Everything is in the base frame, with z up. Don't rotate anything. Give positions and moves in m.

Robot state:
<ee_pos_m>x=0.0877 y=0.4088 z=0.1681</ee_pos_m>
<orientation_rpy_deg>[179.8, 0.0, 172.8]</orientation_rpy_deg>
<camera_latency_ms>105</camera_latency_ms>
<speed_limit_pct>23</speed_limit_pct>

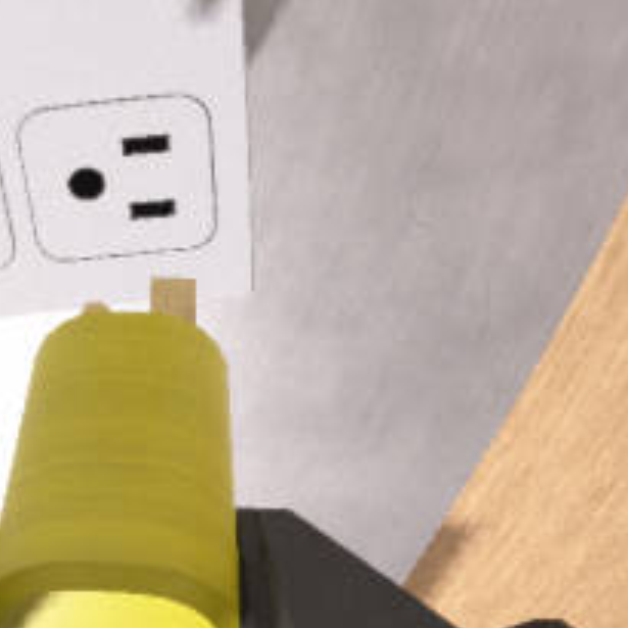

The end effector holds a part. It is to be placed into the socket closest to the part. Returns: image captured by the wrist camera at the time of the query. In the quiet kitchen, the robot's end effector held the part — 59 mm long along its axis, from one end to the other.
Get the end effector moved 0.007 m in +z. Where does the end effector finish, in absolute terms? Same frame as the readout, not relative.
x=0.0877 y=0.4088 z=0.1751

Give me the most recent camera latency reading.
105 ms
